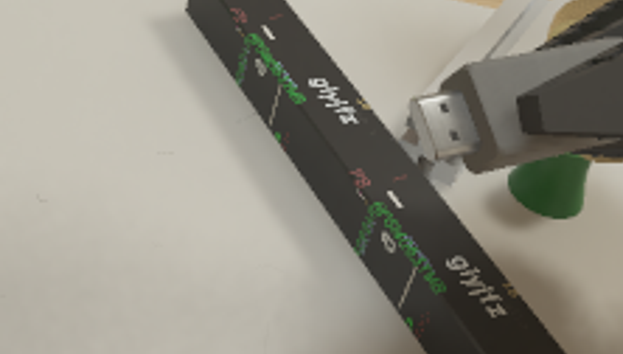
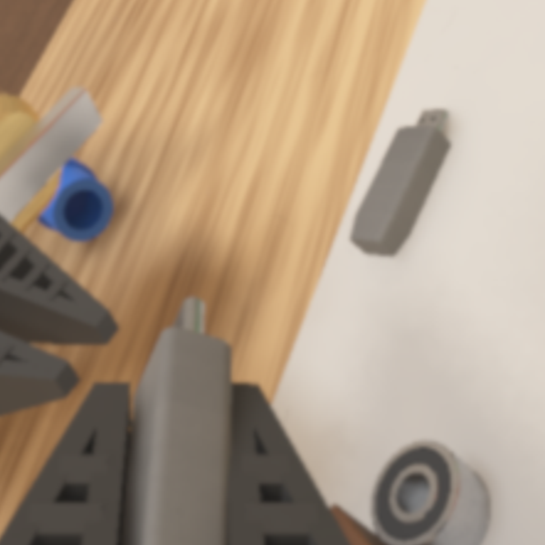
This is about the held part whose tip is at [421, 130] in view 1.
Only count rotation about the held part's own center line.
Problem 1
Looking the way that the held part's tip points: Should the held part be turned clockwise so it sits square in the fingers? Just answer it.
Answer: no
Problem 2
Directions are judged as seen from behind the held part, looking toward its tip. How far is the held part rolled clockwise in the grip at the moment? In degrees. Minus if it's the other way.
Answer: +18
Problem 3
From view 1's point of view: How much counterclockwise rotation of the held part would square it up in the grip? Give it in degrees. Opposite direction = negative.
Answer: -18
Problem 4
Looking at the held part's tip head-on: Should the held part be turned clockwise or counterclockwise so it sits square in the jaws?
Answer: clockwise
